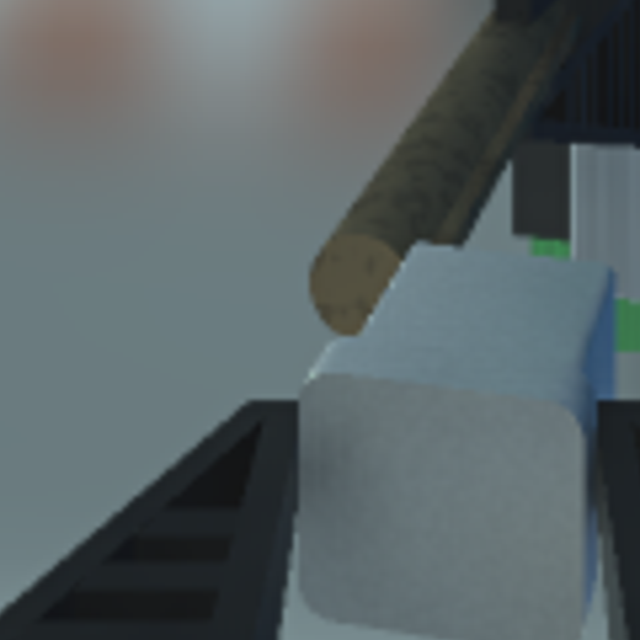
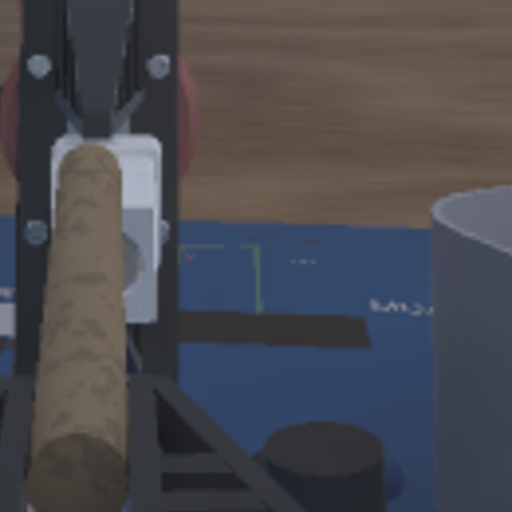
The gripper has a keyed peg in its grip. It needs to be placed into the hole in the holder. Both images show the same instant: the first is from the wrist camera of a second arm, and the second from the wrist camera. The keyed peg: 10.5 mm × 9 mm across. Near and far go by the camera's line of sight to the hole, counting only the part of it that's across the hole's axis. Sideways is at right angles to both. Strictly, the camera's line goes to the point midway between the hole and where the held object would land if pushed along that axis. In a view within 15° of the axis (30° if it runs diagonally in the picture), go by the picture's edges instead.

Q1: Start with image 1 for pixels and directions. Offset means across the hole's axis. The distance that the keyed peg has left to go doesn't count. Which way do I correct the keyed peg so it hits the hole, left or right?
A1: right
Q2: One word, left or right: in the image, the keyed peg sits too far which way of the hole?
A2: left
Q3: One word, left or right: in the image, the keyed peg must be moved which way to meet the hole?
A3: right
